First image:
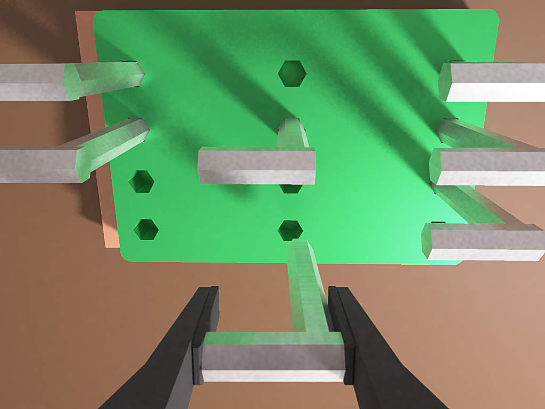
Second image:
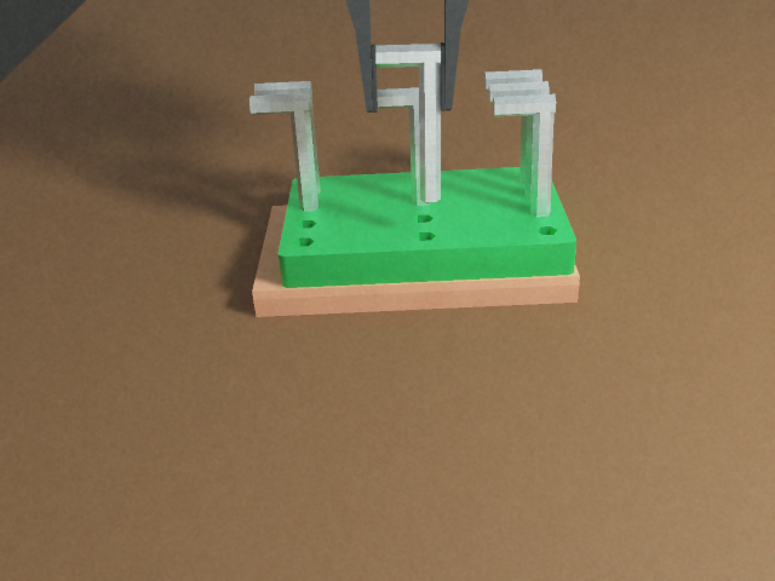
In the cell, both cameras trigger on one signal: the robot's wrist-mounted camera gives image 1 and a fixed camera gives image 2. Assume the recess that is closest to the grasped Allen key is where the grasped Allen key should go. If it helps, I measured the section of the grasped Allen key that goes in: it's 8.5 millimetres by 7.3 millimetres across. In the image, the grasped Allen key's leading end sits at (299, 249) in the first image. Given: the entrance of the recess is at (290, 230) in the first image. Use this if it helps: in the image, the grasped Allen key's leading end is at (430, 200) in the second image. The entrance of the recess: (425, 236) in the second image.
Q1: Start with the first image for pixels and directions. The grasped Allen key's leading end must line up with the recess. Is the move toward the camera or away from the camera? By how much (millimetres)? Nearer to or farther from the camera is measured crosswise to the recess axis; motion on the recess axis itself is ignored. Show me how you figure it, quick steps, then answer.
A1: The first image: tip at (299, 249), recess at (290, 230)
The second image: tip at (430, 200), recess at (425, 236)
Let g be the gap along the axis, d the offset away from the first image's camera, and s the offset to the right in the first image
s ≈ 2.7 mm
In the first image it looks 5.9 mm out along the axis: 0.38 g + 0.93 d - 0.02 s = 5.9
In the second image it looks 14.7 mm out along the axis: 0.9 g - 0.44 d + 0.04 s = 14.7
Solving: g = 16.1 mm, d = -0.2 mm
Answer: Away, 0.2 mm
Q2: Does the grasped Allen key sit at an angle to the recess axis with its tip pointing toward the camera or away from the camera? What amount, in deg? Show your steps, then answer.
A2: If it were straight, the grasped Allen key would be seen about 25° from end-on
It's seen about 19° from end-on
Its rear end leans 25 - 19 = 6° toward the camera, so its tip points away from the camera
Answer: Away, 6 degrees
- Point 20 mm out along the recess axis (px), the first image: (291, 255)
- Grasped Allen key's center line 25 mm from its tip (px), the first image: (305, 281)
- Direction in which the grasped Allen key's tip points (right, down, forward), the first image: [0.00, -0.21, 0.98]
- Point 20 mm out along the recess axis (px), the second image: (423, 192)
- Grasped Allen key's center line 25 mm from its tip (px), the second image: (430, 141)
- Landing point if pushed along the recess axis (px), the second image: (431, 235)
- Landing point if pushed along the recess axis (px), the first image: (297, 230)
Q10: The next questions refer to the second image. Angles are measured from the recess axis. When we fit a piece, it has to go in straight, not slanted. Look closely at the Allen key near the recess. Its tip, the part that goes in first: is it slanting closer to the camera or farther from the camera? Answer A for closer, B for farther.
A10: A
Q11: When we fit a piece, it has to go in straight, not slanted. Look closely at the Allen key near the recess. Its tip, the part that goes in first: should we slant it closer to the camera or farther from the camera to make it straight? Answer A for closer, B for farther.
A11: B
